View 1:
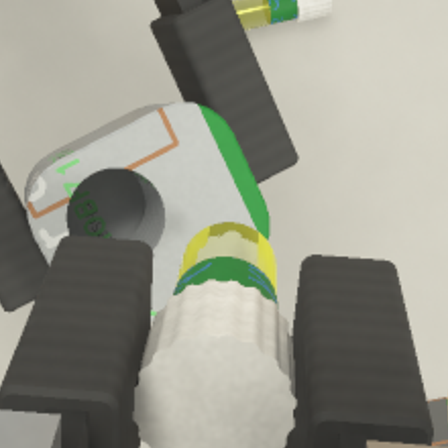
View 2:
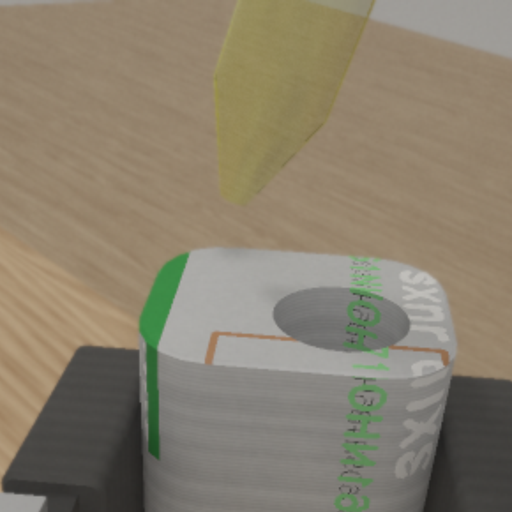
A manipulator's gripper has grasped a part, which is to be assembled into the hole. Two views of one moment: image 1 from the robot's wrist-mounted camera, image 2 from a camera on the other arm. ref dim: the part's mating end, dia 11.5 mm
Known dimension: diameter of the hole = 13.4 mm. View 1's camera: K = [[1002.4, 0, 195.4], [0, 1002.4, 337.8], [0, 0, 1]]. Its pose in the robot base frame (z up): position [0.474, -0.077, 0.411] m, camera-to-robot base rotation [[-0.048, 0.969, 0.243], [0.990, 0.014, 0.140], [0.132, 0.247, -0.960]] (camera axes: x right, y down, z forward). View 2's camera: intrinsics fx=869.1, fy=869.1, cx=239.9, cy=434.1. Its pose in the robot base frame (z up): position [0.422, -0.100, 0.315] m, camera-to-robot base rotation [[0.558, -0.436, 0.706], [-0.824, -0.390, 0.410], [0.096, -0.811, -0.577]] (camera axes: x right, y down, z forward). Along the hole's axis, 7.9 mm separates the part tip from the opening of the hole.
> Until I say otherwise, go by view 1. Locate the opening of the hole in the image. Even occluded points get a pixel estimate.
(116, 217)

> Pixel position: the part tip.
(231, 241)

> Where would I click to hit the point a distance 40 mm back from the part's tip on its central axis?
(217, 373)

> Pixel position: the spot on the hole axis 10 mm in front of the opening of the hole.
(124, 225)

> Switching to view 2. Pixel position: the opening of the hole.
(341, 317)

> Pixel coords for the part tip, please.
(234, 198)

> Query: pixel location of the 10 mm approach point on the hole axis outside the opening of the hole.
(352, 219)

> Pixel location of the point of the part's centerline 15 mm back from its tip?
(289, 47)

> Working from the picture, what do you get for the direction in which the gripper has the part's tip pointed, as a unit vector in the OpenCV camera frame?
[-0.34, 0.78, 0.52]

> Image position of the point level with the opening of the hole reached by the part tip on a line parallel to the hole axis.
(231, 271)

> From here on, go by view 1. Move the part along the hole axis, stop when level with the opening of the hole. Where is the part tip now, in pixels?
(219, 234)

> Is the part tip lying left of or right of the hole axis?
right

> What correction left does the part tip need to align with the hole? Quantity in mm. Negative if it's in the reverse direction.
14.2

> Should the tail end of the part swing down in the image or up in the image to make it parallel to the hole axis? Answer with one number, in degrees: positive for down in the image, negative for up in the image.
-11

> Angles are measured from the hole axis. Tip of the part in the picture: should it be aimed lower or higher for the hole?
lower

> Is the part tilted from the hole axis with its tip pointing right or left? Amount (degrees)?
right, 14°

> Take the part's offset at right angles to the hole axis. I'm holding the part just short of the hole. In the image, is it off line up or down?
down

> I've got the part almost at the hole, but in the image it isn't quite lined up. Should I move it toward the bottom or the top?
top

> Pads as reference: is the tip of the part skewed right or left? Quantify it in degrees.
right, 1°
